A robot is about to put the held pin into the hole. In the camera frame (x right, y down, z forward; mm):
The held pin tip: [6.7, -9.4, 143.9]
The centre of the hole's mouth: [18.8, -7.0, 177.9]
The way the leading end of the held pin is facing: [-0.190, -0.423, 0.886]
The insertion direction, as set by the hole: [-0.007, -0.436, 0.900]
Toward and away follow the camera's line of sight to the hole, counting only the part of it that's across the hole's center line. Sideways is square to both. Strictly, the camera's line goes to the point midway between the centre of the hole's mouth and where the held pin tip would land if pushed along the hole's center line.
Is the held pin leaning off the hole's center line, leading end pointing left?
Yes

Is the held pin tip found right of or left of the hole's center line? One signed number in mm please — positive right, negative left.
-8

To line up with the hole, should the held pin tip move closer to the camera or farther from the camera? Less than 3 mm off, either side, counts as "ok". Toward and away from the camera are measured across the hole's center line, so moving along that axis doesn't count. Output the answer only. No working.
Farther
